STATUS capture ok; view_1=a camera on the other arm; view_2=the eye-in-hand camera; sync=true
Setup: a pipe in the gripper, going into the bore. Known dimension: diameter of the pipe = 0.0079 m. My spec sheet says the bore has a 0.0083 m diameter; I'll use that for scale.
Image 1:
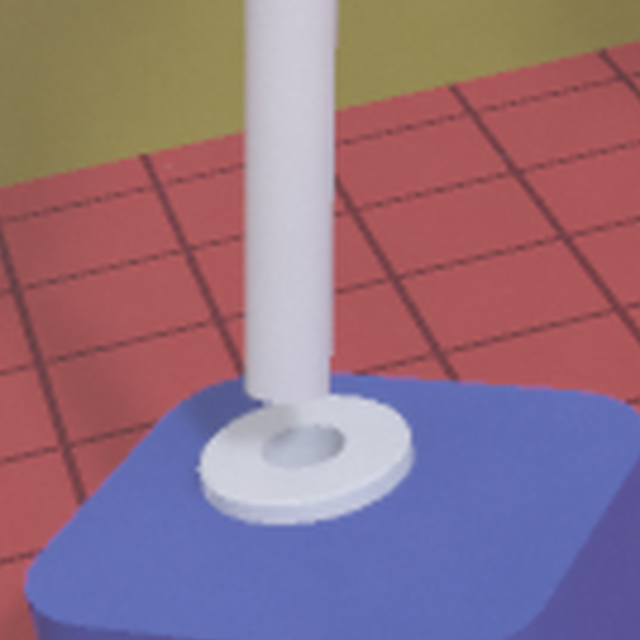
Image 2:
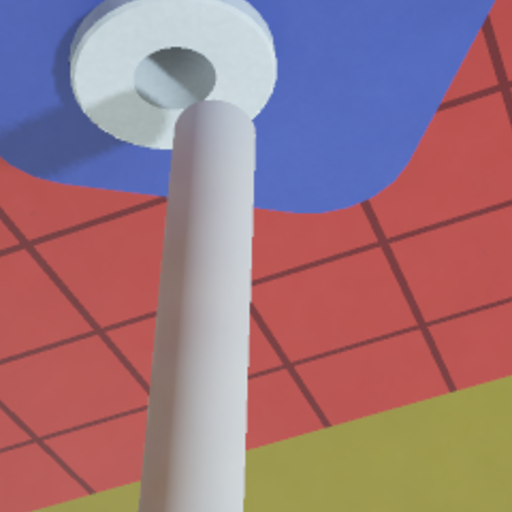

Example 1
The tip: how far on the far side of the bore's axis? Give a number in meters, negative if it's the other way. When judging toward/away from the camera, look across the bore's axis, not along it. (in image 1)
-0.0033

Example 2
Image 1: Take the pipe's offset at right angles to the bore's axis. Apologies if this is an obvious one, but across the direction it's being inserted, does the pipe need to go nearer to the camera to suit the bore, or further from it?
further

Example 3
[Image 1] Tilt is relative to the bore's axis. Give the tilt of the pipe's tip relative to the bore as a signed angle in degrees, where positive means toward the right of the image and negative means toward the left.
-11°

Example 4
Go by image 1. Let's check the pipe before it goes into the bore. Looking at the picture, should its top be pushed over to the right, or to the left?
Left

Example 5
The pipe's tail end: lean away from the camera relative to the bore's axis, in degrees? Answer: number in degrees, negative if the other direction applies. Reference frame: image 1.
5

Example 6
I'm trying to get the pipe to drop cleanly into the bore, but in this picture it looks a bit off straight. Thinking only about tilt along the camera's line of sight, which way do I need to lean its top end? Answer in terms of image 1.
Toward the camera
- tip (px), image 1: (287, 387)
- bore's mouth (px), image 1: (303, 446)
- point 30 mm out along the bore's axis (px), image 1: (246, 153)
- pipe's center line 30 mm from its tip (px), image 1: (290, 67)
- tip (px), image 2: (214, 134)
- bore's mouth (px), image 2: (174, 79)
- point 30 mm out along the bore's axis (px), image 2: (199, 321)
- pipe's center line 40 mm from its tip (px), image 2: (194, 447)
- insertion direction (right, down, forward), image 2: [-0.12, -0.86, 0.50]
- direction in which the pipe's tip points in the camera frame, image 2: [0.00, -0.77, 0.64]
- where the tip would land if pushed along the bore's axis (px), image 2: (207, 74)
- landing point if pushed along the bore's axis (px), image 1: (302, 463)
